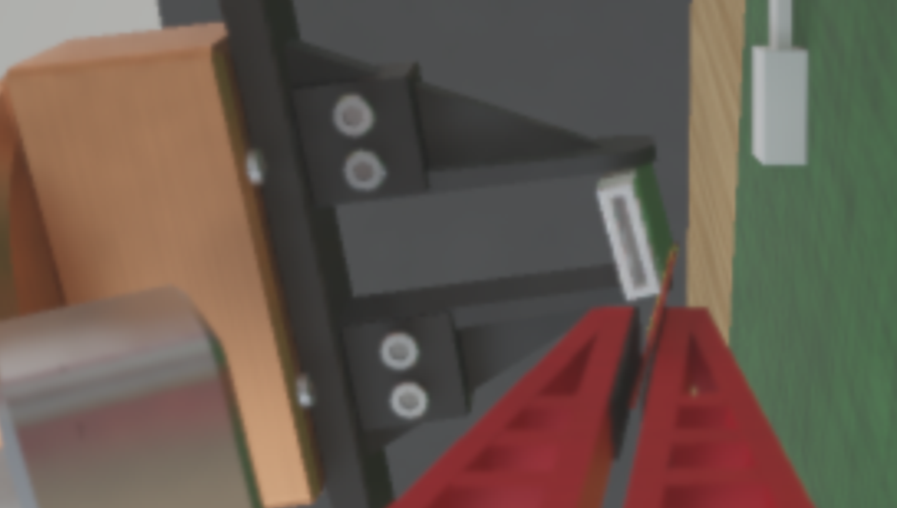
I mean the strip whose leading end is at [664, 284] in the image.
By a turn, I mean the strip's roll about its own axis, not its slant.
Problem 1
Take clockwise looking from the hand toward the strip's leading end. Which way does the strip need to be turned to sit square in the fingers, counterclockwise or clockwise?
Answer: counterclockwise

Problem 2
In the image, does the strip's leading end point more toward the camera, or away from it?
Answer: away
